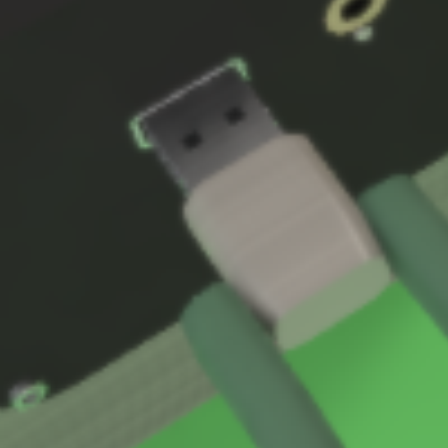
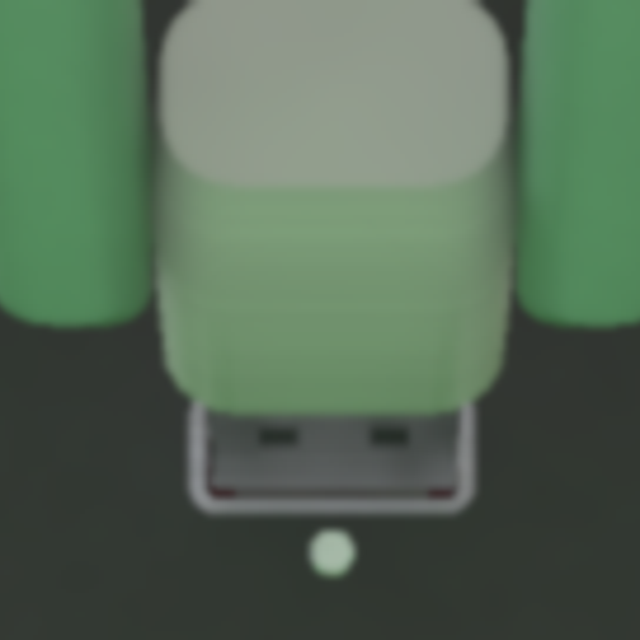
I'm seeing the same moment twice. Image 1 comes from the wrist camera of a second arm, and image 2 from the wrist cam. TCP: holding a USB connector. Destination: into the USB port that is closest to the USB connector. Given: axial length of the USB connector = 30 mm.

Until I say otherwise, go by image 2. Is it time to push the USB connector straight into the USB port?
Yes. It's lined up and straight, so guide it straight in.
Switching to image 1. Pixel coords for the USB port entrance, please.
(191, 103)
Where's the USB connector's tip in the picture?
(192, 103)
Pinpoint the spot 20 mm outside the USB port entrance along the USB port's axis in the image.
(282, 232)
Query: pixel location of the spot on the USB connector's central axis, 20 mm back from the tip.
(283, 232)
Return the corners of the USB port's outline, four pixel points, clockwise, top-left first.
(136, 120), (236, 62), (244, 86), (145, 144)
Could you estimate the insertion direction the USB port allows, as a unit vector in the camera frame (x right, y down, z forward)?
[-0.57, -0.63, 0.52]
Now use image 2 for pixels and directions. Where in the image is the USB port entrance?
(332, 450)
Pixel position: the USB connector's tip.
(334, 447)
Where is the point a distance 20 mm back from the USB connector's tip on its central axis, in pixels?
(334, 228)
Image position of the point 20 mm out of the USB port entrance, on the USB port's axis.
(331, 232)
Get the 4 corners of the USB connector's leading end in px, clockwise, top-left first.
(212, 403), (455, 403), (455, 491), (212, 491)
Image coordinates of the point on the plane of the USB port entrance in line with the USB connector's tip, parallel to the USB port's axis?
(334, 448)
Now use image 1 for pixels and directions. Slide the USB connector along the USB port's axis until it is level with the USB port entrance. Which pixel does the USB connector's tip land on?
(191, 102)
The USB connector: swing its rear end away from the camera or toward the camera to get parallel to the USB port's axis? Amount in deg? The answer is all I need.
0.0°
